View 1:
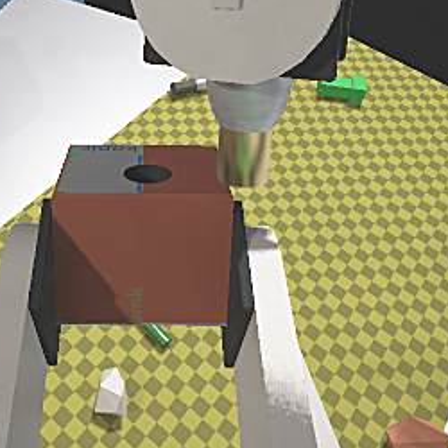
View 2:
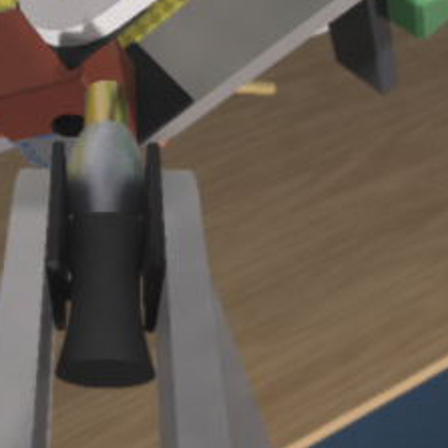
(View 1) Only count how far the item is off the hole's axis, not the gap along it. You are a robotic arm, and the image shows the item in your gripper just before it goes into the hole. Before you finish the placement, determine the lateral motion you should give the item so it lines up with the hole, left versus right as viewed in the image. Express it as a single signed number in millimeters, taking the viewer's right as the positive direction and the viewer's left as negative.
-13.5 mm
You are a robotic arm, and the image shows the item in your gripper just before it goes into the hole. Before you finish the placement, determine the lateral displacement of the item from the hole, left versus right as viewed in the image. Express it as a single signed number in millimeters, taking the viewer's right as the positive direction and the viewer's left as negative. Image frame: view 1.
+13.5 mm
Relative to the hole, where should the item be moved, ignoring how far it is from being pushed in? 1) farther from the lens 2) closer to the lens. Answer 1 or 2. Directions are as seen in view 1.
1
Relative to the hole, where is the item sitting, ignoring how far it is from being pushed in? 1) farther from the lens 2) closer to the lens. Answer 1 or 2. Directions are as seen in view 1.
2
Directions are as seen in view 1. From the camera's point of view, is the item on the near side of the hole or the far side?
The near side.
